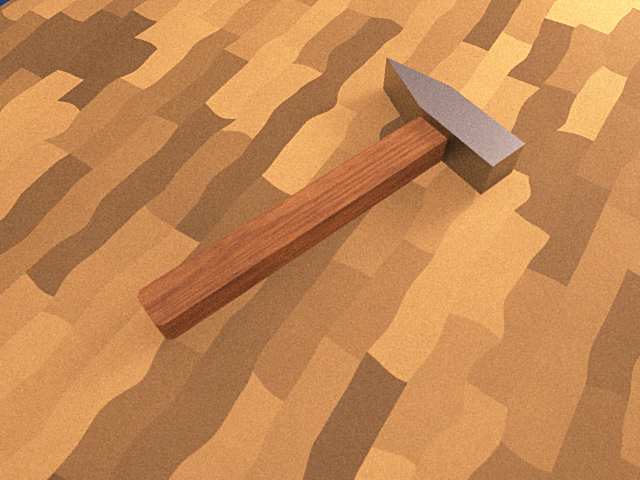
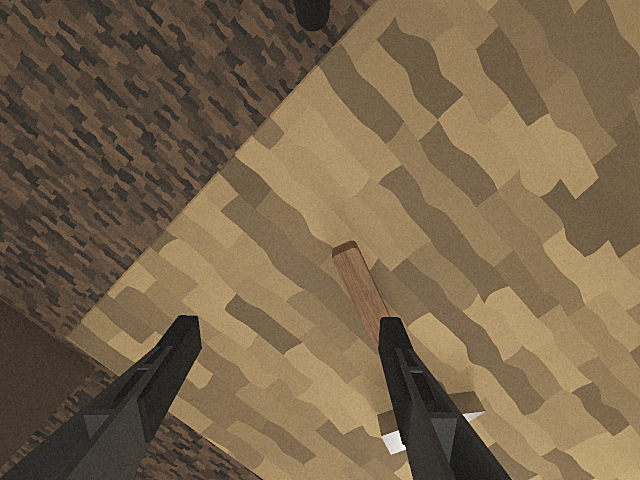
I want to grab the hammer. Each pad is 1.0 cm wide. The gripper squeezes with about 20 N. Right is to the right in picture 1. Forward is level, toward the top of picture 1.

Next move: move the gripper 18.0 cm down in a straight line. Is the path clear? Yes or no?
Yes
